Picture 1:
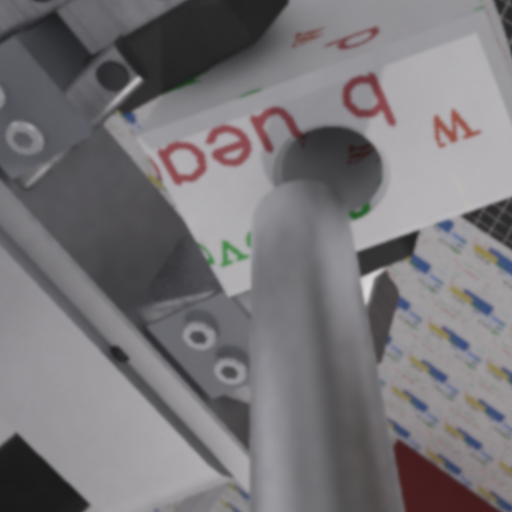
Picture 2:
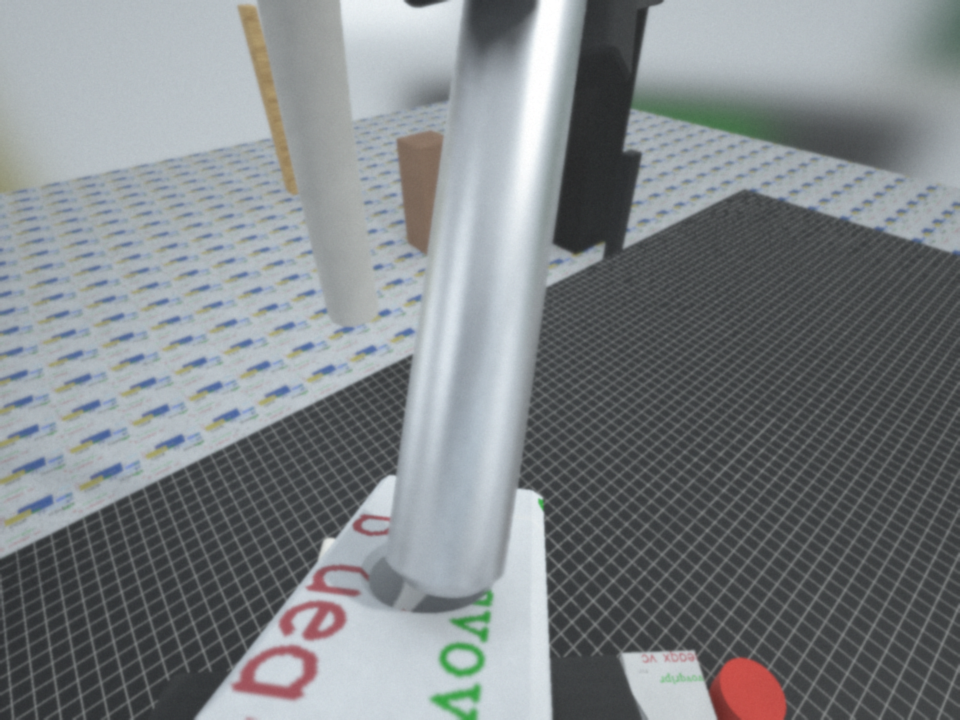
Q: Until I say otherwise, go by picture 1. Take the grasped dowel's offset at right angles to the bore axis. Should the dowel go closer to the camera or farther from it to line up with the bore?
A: Closer
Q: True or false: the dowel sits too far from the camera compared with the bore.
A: True
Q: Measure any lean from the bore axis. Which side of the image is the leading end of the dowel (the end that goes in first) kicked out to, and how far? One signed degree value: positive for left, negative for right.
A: 9.4°
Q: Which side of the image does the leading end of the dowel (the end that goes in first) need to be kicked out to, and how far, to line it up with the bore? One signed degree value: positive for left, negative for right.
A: -9.4°
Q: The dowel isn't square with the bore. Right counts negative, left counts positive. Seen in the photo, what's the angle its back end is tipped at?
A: -9.4°
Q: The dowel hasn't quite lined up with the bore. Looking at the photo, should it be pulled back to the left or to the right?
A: It should be pulled back to the right.
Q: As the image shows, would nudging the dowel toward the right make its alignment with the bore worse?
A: No
